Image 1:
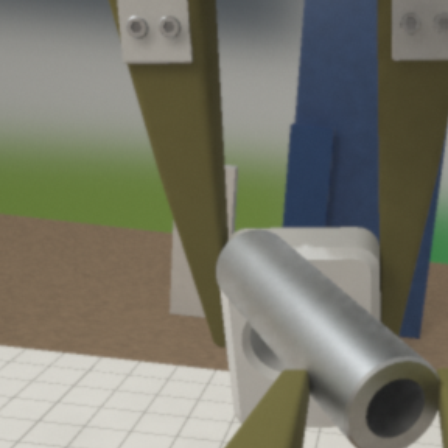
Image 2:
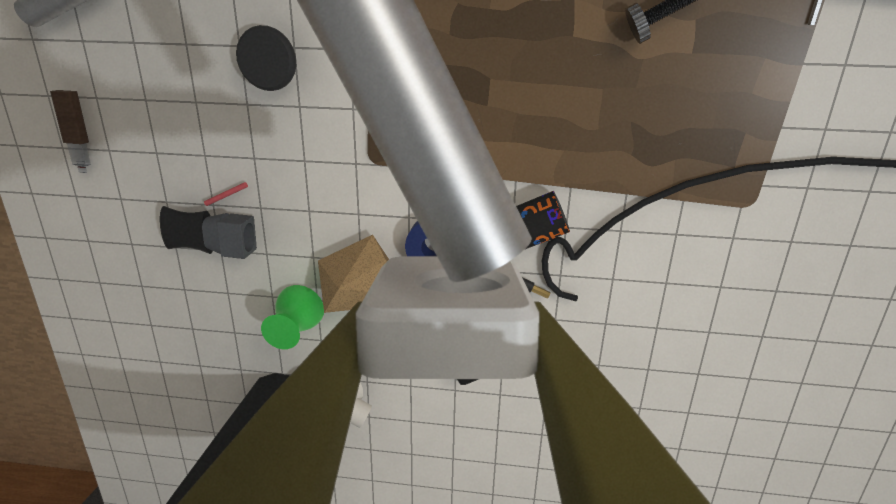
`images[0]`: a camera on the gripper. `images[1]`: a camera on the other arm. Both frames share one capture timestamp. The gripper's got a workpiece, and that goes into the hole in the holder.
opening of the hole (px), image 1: [289, 343]
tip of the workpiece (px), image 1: [254, 267]
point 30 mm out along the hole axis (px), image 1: [277, 406]
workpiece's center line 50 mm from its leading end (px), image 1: [343, 356]
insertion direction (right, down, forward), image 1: [0.01, -0.46, 0.89]
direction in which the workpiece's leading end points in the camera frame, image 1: [-0.46, -0.38, 0.81]
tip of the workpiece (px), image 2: [489, 257]
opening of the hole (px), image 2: [461, 279]
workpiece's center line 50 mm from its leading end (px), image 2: [372, 32]
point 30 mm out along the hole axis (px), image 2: [462, 166]
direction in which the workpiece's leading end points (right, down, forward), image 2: [0.46, 0.86, 0.23]
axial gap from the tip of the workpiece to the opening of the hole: 12.5 mm
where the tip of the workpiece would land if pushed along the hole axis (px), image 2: [488, 313]
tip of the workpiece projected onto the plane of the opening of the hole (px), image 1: [261, 247]

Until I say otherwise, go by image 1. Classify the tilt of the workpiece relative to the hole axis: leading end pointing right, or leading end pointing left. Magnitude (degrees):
left, 26°

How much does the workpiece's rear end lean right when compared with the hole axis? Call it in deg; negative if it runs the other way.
26

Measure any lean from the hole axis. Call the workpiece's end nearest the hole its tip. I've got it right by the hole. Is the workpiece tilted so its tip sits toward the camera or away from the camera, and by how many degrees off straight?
Tip away from the camera, 10°

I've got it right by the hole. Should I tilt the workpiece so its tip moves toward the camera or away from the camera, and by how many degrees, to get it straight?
Tip toward the camera, 10°

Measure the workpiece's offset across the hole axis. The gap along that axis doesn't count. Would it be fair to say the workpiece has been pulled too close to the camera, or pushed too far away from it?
pulled

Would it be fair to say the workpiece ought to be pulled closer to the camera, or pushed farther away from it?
pushed

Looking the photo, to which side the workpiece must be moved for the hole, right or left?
Right

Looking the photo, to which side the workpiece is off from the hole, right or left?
Left
